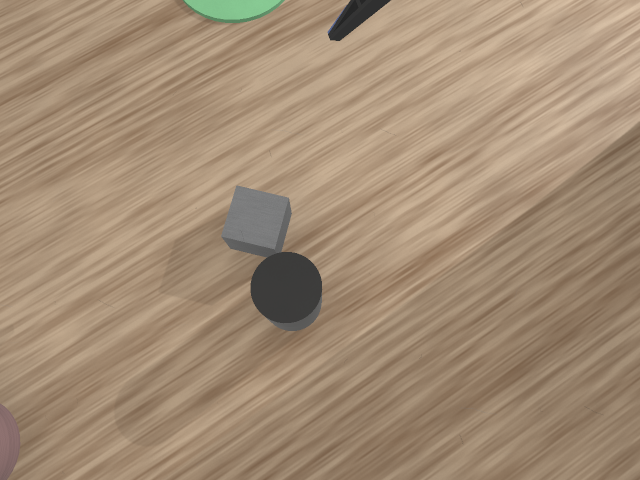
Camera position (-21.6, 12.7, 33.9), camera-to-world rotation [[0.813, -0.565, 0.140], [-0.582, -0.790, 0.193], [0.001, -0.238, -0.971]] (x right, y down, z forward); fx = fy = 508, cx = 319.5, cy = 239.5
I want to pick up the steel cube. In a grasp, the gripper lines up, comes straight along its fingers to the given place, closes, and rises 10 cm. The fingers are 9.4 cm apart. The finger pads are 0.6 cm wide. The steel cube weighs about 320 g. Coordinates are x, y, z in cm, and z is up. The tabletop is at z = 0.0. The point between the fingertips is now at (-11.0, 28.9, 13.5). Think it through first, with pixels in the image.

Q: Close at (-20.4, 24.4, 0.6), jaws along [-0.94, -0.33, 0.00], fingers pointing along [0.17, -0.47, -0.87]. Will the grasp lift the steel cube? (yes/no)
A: Open fingertips: (191, 266) and (274, 159)
Their height above the table: 0.6 cm
Way in: clear.
The fingers overlap it by 0.5 cm from their tips.
They meet a corner or a slope.
That's too steep for friction to hold.
Answer: no
